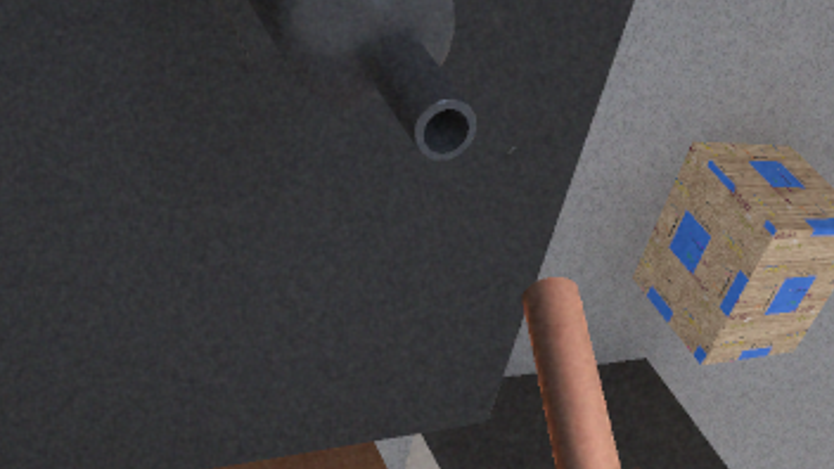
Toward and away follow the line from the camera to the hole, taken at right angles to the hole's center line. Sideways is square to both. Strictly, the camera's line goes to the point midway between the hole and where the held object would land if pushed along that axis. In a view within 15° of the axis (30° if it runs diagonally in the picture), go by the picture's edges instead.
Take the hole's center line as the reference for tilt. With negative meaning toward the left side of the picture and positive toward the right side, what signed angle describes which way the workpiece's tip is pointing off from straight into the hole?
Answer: +18.6°
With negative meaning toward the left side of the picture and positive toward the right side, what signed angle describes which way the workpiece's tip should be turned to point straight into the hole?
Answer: -18.6°
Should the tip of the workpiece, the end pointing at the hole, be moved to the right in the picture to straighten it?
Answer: No
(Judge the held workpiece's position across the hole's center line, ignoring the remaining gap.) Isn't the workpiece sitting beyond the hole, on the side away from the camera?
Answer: No
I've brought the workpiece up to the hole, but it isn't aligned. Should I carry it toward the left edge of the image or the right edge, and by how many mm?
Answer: The right edge, 2.2 mm
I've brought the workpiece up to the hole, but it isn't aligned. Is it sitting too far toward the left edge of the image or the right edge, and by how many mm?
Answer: The left edge, 2.2 mm
